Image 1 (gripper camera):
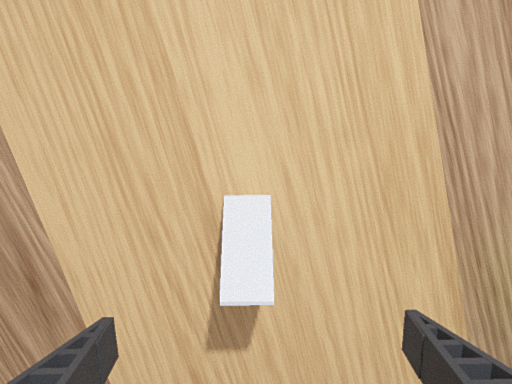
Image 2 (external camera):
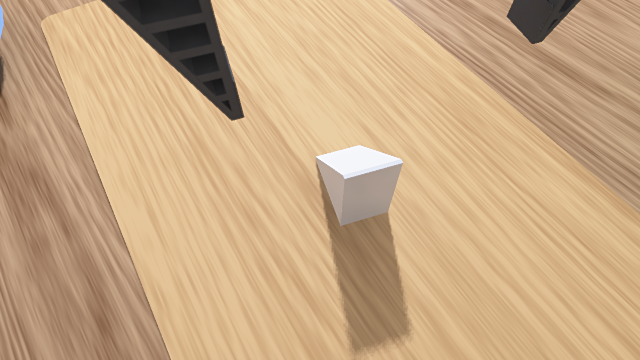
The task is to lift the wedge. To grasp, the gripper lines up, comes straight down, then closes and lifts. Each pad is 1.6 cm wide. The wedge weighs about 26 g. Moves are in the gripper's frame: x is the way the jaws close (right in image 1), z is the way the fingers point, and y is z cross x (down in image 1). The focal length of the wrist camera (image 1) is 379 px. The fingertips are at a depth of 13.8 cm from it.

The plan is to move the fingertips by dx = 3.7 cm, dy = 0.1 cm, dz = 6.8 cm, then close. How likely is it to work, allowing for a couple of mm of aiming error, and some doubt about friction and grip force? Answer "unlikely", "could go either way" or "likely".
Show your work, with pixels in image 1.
Open fingertips: [229, 259] and [423, 254]
Their height above the table: 2.2 cm
Way in: a finger hits the wedge at [221, 291].
Answer: unlikely

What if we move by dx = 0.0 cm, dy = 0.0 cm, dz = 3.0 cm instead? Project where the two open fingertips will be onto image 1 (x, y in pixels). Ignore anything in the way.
[141, 294] and [377, 288]

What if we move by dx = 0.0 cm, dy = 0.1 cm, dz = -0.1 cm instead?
[115, 340] and [403, 333]

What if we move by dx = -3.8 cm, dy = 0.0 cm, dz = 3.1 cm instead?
[54, 295] and [289, 289]

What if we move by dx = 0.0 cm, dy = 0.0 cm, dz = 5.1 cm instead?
[152, 273] and [363, 268]

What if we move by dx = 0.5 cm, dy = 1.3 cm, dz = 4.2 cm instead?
[160, 306] and [377, 301]
